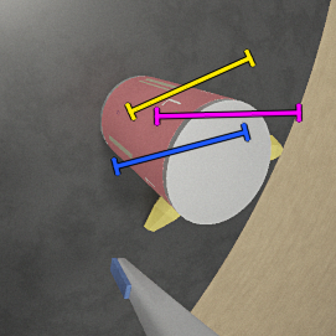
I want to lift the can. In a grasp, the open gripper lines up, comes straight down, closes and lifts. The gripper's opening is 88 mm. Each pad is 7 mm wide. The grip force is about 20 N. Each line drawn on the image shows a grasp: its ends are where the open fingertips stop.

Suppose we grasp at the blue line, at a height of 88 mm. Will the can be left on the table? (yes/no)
no
